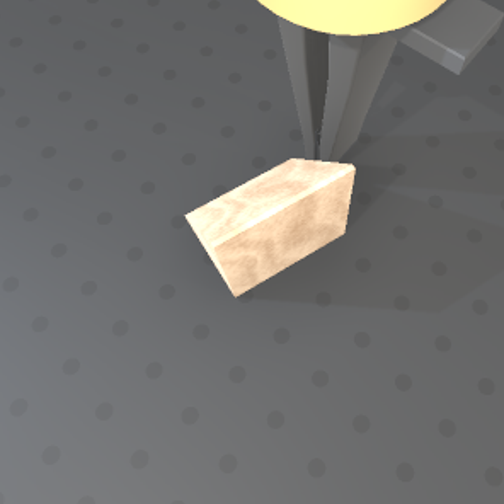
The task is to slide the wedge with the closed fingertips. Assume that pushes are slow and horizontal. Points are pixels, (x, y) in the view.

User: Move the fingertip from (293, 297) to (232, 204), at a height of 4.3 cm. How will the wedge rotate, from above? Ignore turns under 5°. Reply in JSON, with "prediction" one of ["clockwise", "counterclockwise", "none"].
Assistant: {"prediction": "clockwise"}

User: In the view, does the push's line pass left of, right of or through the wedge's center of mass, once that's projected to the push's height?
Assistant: Left of it

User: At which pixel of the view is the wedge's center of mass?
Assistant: (270, 218)

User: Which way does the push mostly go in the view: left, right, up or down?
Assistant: up
